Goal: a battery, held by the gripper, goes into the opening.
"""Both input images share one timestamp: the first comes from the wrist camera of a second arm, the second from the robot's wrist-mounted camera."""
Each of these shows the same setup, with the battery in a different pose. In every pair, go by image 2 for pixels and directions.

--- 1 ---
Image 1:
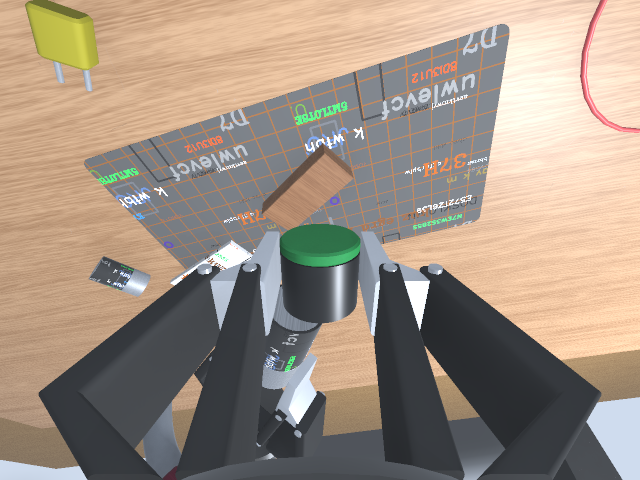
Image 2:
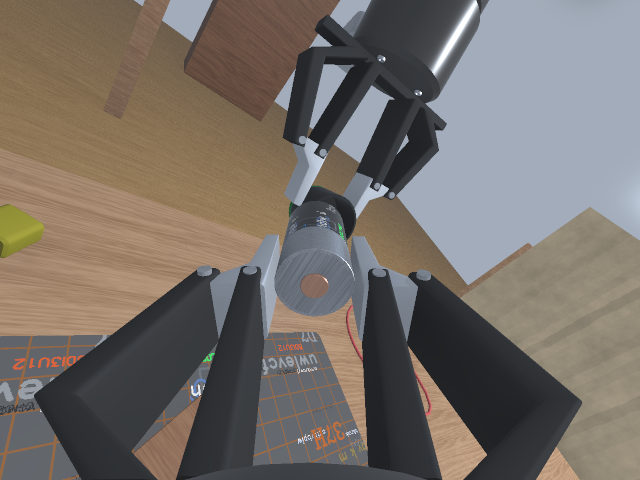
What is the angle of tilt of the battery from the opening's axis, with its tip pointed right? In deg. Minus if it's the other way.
21.9
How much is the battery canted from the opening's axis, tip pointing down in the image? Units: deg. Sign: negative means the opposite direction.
-4.0
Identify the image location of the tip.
(315, 227)
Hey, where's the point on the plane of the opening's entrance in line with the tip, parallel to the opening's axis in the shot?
(311, 223)

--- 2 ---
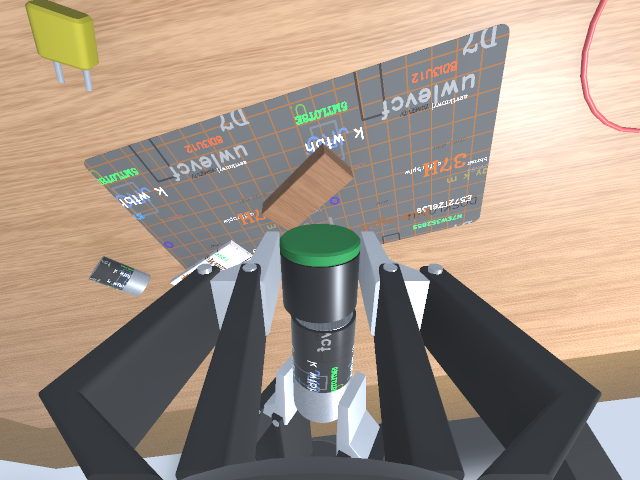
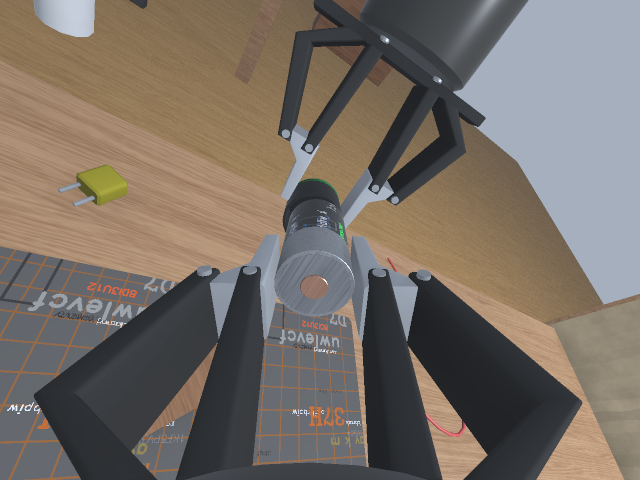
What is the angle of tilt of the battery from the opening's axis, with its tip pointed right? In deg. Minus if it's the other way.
0.4
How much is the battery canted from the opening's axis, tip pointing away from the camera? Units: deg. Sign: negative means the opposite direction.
0.4
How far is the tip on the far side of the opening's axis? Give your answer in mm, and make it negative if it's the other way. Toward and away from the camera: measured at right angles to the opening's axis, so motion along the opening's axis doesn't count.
-1
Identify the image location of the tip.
(316, 225)
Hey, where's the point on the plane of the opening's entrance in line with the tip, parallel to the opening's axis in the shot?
(316, 221)

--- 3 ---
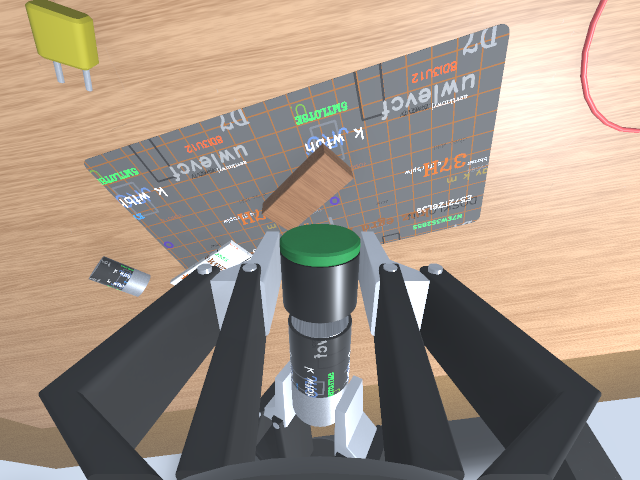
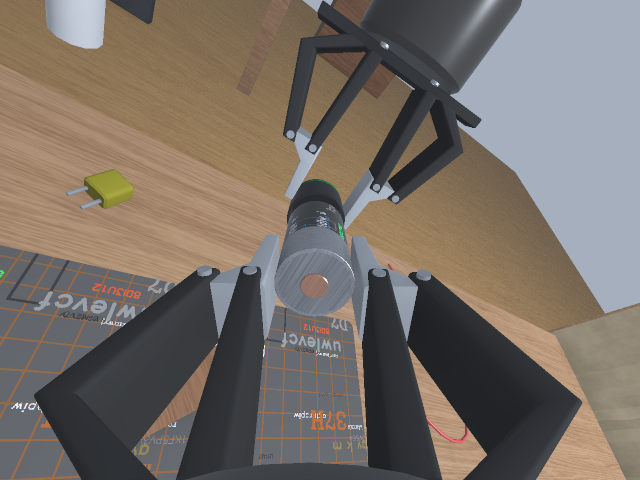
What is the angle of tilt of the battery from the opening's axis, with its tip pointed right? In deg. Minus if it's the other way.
0.0
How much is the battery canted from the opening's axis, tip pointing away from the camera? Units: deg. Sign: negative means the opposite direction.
0.1
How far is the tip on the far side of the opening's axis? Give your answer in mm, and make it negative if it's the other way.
0
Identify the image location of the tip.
(315, 227)
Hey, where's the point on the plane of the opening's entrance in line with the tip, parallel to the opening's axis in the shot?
(315, 220)

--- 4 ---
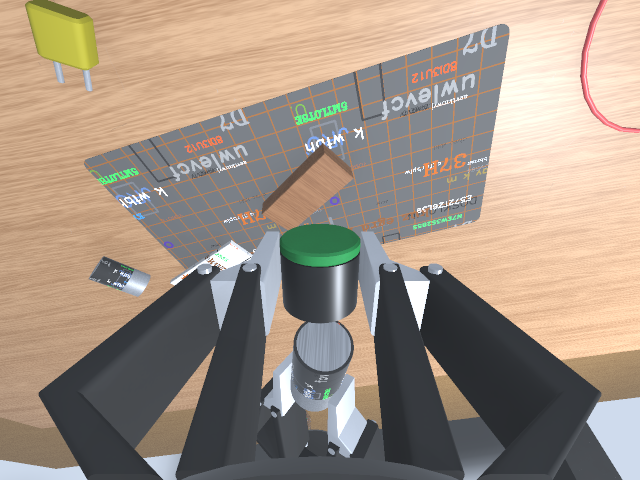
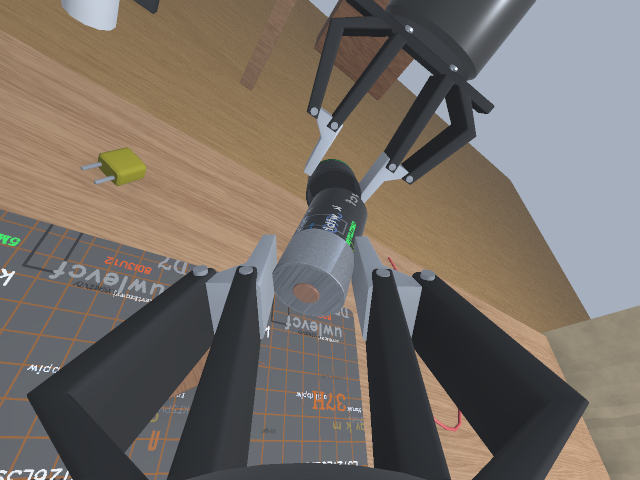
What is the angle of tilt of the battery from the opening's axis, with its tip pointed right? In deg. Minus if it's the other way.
18.3
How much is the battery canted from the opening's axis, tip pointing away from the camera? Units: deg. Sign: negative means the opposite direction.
-11.2
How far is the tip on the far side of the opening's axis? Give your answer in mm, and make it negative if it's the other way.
2
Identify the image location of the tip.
(338, 212)
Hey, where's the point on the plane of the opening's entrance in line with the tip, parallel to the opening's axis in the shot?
(336, 198)

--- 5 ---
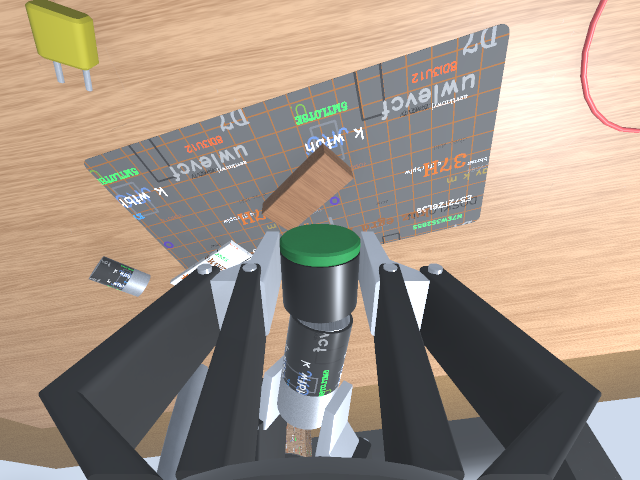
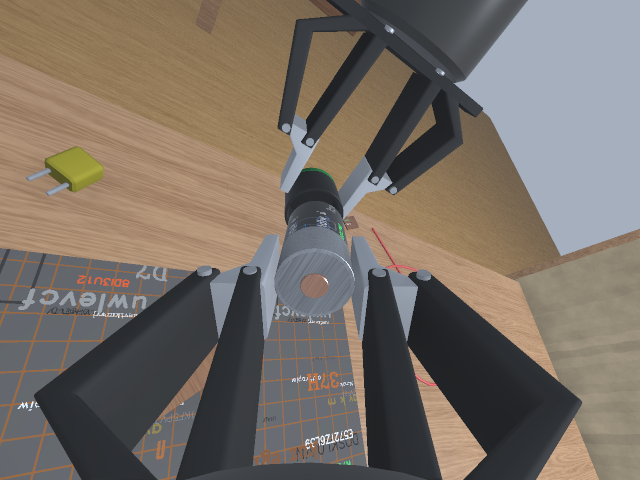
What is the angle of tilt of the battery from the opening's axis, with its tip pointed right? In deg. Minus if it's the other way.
3.7
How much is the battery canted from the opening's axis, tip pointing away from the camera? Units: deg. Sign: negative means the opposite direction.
10.1
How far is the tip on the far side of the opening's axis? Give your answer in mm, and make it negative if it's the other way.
2
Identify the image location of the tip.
(315, 227)
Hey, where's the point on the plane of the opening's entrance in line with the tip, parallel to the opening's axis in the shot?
(314, 218)
